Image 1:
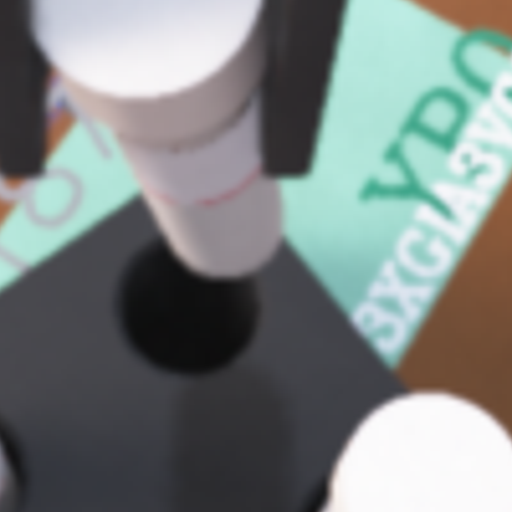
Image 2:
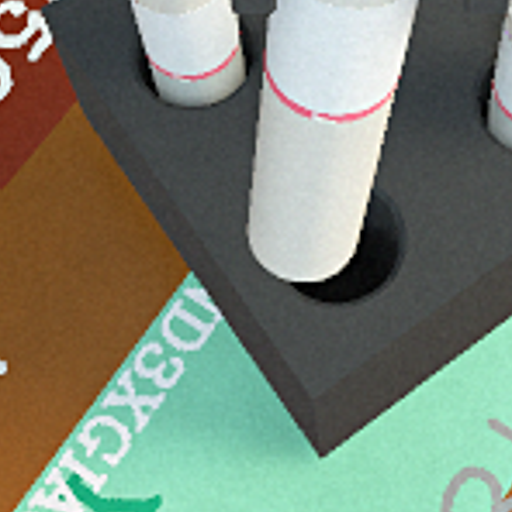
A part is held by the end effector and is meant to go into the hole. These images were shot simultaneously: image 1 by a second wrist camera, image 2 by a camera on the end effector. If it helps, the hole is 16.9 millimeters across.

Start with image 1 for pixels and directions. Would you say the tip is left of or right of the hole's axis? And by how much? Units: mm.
right, 3 mm

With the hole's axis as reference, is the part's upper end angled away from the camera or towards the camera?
towards

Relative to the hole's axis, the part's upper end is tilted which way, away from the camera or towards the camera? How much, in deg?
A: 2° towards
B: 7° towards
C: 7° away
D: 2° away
B

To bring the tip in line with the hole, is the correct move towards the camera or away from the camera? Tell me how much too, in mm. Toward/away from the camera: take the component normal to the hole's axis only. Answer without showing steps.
towards, 6 mm

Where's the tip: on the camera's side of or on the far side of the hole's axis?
far side
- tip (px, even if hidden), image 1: (226, 220)
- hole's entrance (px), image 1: (190, 305)
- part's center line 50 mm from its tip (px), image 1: (183, 96)
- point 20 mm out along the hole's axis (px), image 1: (193, 256)
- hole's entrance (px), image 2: (336, 239)
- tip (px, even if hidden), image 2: (302, 234)
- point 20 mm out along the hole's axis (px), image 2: (333, 183)
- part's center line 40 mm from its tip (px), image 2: (333, 56)
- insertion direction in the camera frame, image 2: [0.00, 0.51, 0.86]
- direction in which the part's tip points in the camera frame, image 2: [-0.11, 0.60, 0.79]
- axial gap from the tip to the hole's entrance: 17 mm
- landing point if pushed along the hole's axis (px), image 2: (307, 277)
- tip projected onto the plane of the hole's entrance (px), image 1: (221, 263)
